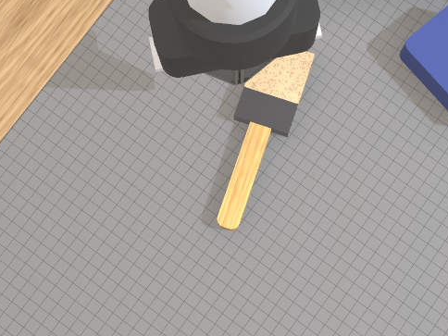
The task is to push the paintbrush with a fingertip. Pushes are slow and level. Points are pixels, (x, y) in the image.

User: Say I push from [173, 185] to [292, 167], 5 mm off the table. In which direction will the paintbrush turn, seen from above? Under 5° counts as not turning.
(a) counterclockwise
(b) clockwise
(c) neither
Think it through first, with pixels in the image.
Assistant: In the image, it goes mostly right.
The center of mass is at [263, 120].
The push's line passes below the center of mass.
Pushing right, below the center of mass, turns it counterclockwise.
Answer: a
